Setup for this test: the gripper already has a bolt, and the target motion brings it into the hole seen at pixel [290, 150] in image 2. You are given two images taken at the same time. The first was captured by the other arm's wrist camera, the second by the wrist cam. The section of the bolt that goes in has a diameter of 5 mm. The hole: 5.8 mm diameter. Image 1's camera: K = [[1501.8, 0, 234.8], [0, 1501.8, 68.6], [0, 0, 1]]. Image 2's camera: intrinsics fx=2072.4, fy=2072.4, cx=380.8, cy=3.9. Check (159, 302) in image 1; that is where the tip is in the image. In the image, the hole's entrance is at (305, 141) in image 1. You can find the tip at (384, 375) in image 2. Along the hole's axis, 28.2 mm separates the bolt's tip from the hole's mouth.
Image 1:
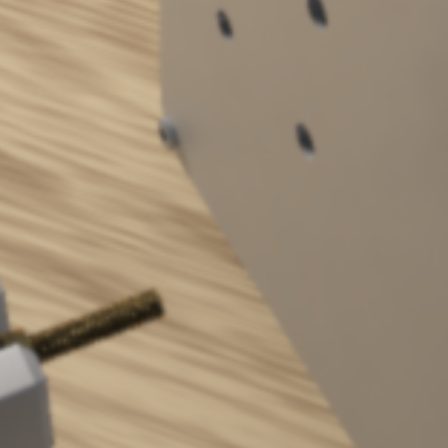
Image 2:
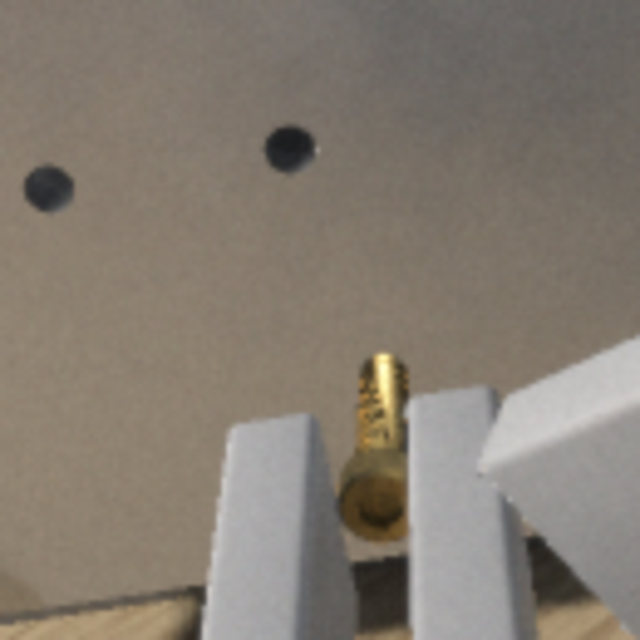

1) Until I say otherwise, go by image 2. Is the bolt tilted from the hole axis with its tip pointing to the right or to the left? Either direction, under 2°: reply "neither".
neither
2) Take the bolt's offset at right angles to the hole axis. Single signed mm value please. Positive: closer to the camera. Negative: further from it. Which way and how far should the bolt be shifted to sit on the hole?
11.8
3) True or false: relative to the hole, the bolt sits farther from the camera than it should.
True
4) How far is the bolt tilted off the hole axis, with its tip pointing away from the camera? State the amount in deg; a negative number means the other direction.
0
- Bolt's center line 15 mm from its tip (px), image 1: (65, 338)
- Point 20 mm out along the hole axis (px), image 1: (185, 185)
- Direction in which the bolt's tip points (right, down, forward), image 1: [0.90, -0.30, 0.32]
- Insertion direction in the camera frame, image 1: [0.89, -0.31, 0.33]
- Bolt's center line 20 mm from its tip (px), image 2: (381, 482)
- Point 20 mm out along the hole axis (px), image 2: (280, 225)
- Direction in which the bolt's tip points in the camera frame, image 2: [0.01, -0.32, 0.95]
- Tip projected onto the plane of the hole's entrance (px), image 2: (385, 253)
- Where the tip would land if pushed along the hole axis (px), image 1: (324, 237)
